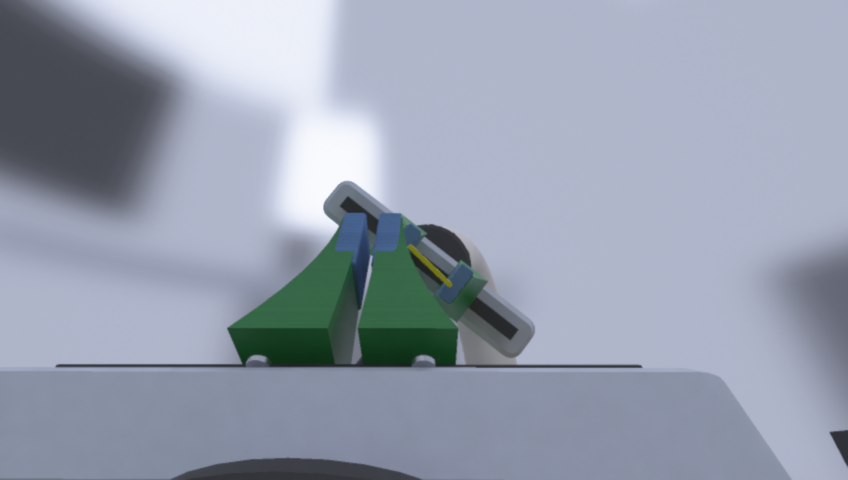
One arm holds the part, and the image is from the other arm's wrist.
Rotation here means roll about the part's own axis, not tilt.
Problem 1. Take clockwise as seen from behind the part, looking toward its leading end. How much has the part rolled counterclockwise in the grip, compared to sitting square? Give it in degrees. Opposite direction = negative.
5.7

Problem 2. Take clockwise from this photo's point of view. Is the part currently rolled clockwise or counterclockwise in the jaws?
clockwise
